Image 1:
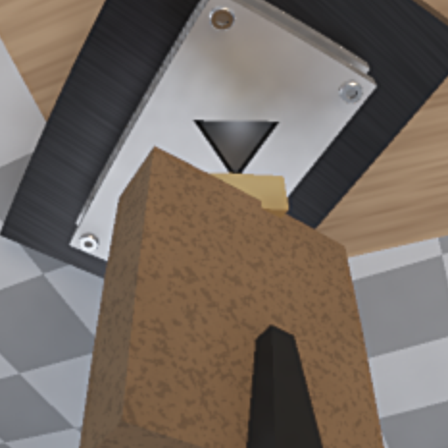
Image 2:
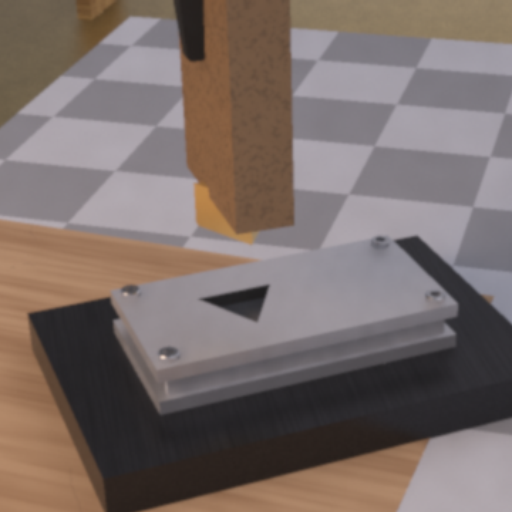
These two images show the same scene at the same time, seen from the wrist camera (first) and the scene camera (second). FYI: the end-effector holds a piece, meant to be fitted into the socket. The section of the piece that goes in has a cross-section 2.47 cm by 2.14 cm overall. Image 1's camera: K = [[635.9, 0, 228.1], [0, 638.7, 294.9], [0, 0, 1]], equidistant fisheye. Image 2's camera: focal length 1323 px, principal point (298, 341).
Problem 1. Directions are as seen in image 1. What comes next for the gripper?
Roll the piece 3° counterclockwise, as seen from its back end. Then push it straight in.
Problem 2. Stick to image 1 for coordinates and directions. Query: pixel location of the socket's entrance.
(236, 141)
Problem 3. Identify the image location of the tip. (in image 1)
(235, 193)
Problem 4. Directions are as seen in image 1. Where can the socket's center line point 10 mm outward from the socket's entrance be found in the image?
(236, 159)
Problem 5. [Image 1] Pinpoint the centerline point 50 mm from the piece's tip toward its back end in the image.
(240, 339)
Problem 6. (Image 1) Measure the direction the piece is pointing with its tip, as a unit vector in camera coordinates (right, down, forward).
[-0.02, -0.73, 0.69]
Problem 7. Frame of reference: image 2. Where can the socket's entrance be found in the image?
(241, 301)
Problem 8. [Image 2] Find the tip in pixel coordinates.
(239, 228)
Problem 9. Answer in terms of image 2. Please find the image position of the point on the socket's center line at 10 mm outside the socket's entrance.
(240, 274)
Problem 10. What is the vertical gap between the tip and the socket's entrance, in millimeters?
26.9 mm
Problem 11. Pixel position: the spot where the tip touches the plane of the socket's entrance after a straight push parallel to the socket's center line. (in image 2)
(242, 301)
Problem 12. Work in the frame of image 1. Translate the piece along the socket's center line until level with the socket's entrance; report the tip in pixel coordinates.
(235, 142)
